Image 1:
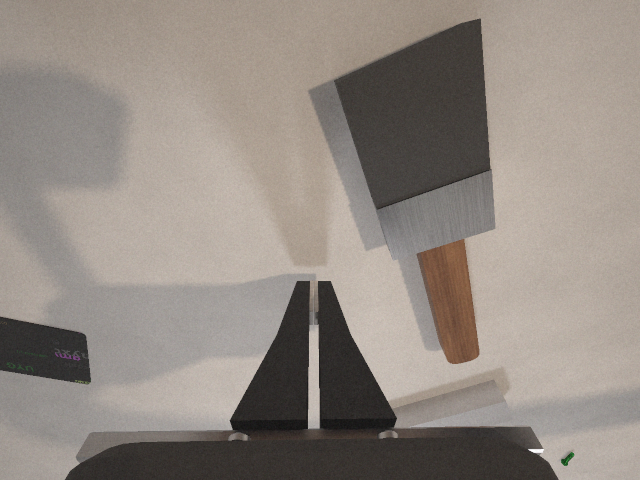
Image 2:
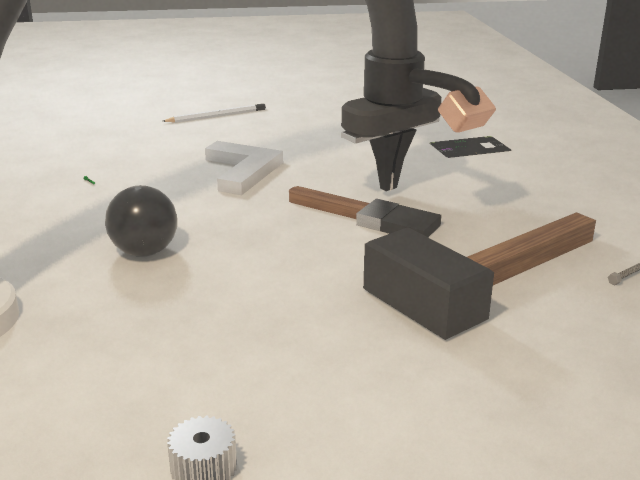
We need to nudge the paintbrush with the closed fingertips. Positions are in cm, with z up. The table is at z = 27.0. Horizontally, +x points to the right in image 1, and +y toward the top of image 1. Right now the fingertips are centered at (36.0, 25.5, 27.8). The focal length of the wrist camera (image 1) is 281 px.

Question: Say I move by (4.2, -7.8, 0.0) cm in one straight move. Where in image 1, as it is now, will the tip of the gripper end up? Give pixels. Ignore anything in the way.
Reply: (382, 378)

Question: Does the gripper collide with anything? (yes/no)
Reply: no
